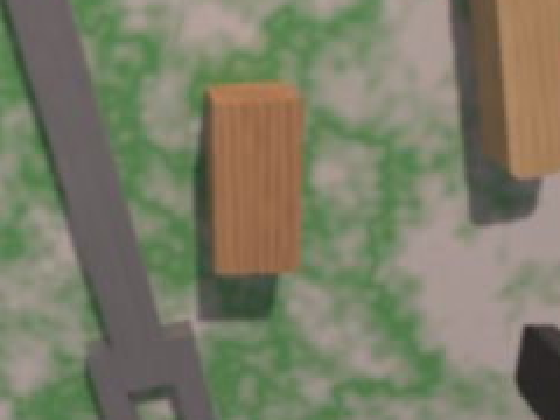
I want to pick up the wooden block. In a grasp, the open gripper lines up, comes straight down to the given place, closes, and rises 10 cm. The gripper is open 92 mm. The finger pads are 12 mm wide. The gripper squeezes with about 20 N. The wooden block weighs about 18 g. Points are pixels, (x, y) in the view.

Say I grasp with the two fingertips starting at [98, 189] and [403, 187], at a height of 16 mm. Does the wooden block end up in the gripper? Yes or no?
Yes
